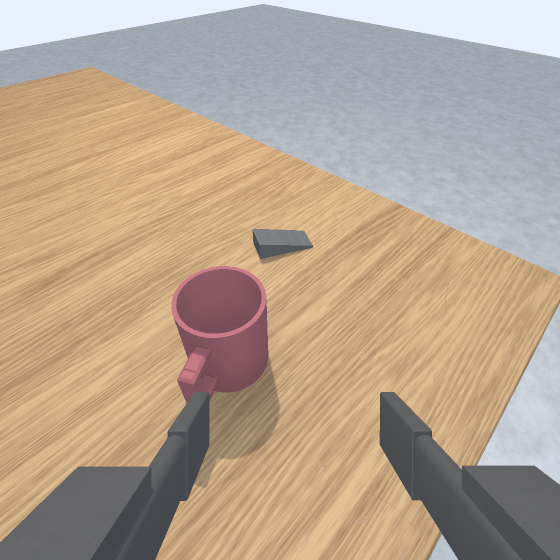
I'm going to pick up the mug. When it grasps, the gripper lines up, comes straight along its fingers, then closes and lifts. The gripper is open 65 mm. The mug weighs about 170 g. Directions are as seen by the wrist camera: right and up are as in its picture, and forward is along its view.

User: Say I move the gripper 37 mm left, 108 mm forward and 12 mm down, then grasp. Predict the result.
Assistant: A finger hits the mug on the way in.

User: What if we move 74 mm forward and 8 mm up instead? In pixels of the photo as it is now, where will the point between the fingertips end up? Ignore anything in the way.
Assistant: (289, 357)

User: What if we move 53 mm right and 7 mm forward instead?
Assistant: (426, 411)
